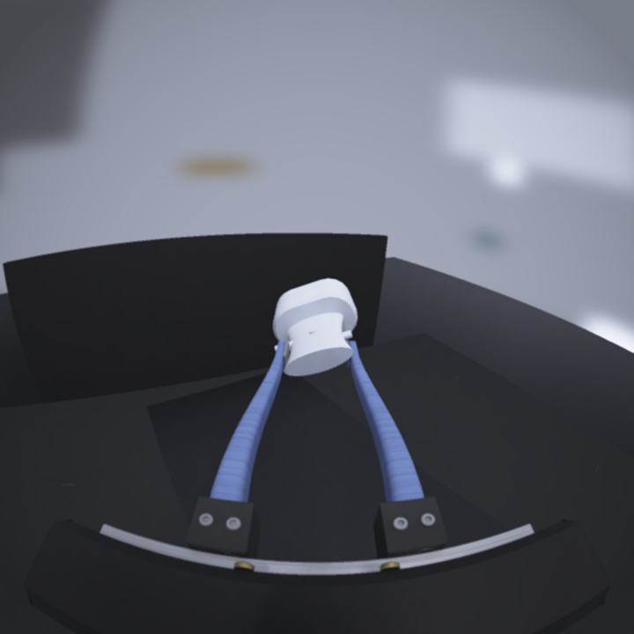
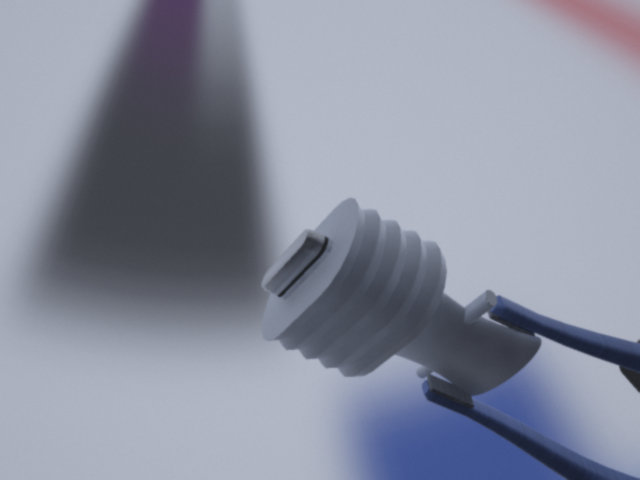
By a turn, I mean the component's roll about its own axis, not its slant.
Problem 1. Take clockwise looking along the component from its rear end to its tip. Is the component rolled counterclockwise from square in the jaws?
Yes
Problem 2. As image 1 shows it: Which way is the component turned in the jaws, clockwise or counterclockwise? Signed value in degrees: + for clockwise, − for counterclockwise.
-18.5
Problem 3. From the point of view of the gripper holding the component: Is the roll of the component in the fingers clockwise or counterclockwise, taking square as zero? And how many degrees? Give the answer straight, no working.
Counterclockwise, 18.5 degrees
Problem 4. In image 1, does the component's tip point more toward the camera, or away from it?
Away
